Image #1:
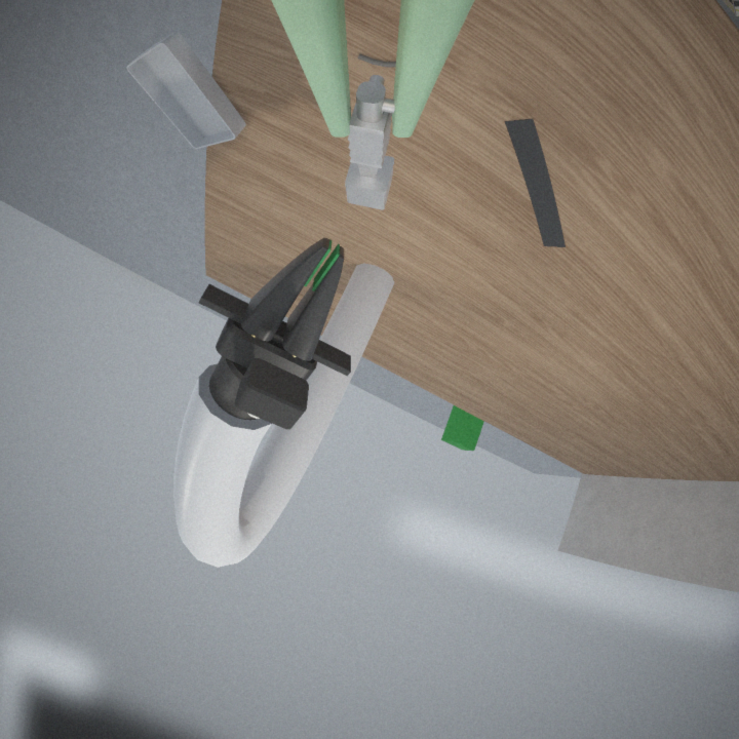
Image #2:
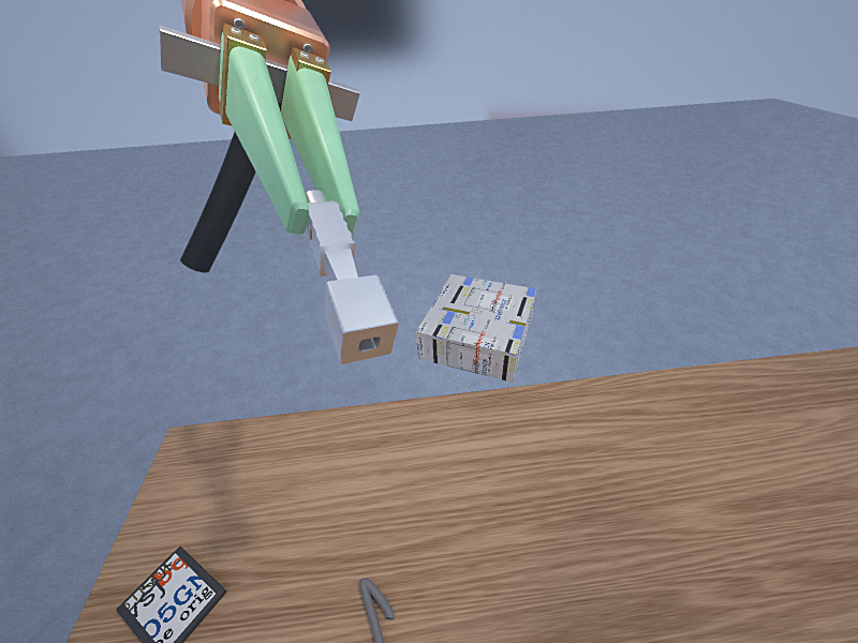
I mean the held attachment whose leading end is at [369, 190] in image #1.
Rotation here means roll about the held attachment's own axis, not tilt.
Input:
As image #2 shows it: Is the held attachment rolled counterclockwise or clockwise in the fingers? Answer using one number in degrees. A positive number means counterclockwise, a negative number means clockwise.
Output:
13
